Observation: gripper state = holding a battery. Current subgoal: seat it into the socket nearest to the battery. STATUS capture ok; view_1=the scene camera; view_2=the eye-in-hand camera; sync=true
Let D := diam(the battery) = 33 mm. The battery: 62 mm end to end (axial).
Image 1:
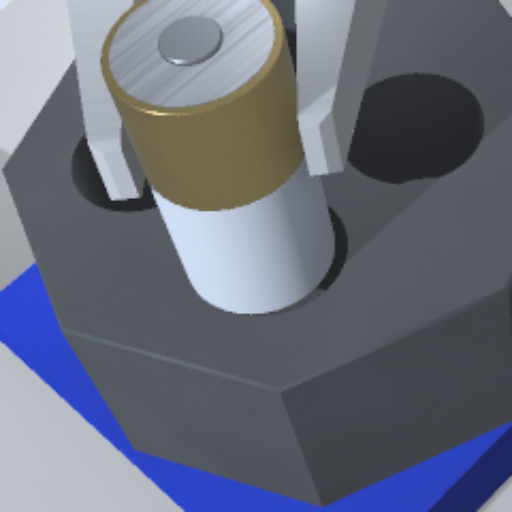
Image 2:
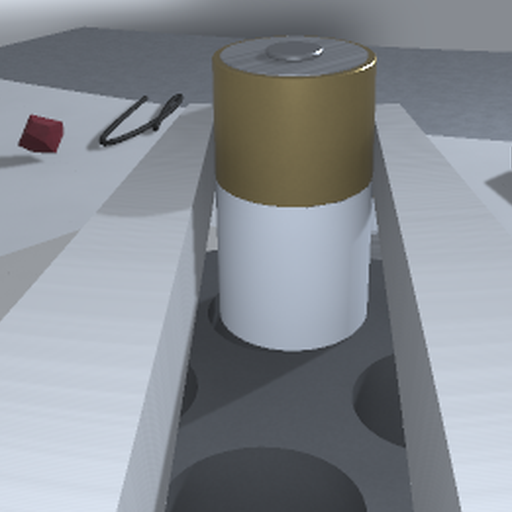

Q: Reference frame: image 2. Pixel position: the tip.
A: (293, 310)

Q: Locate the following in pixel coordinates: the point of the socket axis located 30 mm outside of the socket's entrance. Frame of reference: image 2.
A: (282, 194)

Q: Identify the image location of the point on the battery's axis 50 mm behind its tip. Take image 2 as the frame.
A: (294, 105)

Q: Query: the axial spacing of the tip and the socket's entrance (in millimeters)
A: 0 mm

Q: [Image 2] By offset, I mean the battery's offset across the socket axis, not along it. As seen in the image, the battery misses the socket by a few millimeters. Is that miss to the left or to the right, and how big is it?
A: To the right, 2 mm

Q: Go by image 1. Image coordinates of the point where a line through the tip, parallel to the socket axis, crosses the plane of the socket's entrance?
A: (260, 252)

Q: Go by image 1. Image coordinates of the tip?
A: (260, 251)

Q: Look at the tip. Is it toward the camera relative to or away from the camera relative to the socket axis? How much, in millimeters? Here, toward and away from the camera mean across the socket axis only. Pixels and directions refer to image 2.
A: 0 mm

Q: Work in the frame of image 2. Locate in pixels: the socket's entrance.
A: (282, 310)

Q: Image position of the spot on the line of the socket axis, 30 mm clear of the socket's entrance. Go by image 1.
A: (242, 159)

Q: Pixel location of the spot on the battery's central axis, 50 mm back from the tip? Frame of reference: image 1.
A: (206, 88)

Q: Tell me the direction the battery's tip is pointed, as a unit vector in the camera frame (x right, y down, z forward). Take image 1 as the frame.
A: [0.12, 0.51, 0.85]

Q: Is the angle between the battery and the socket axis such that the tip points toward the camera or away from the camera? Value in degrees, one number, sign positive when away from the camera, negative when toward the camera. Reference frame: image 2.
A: 0.0

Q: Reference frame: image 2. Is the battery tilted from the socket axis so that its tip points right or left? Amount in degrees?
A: right, 0.2°

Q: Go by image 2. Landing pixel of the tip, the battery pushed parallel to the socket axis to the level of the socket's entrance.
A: (293, 310)

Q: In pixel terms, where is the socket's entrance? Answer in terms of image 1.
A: (271, 251)

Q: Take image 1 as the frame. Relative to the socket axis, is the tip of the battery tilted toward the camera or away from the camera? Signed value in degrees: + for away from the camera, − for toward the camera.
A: 0.0
